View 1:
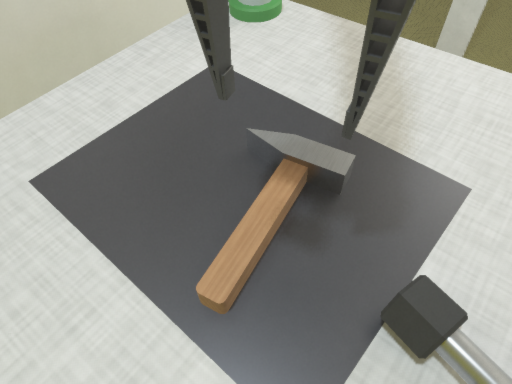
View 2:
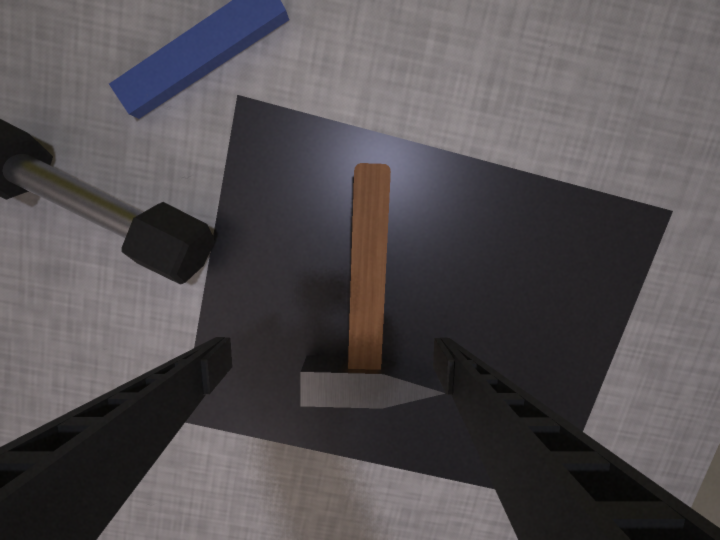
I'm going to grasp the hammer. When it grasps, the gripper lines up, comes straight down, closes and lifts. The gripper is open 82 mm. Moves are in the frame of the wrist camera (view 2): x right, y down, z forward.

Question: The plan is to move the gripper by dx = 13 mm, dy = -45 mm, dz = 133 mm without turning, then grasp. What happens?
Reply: It swings in the fingers, since they grip too far from its center of mass.
